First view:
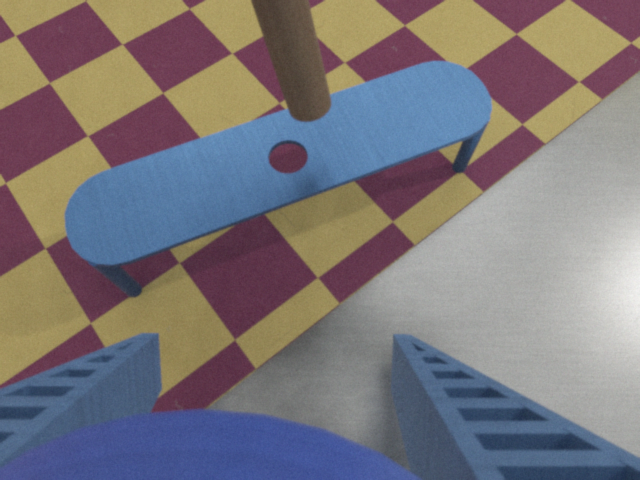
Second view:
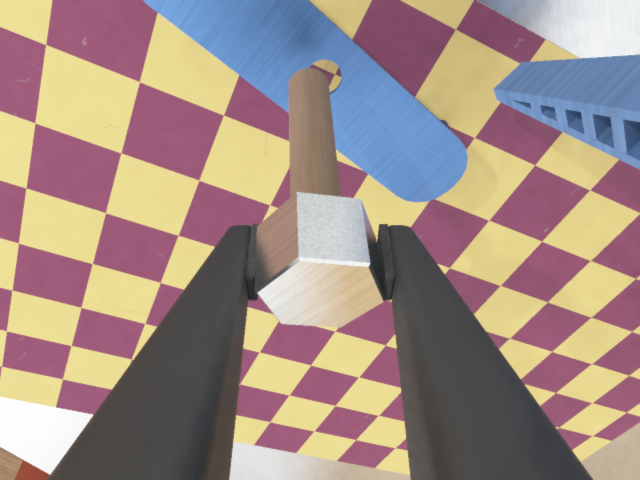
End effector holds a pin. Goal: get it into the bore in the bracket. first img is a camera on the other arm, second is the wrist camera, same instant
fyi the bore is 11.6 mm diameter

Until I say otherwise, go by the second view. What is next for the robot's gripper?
Tilt the pin's back end 11.4° nearer to the camera, pivoting on its leading end. Shift the pin 4.8 mm to the right and 5.6 mm further from the camera. Then guide it straight in.
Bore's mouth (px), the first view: (288, 156)
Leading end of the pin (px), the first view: (309, 105)
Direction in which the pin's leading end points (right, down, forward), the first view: [0.19, 0.48, 0.86]
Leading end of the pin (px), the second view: (308, 86)
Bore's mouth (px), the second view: (323, 78)
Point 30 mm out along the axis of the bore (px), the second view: (330, 119)
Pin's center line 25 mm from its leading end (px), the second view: (312, 144)
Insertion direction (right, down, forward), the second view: [-0.05, -0.62, 0.78]
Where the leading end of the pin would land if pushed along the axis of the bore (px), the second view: (306, 62)
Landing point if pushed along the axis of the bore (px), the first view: (311, 148)
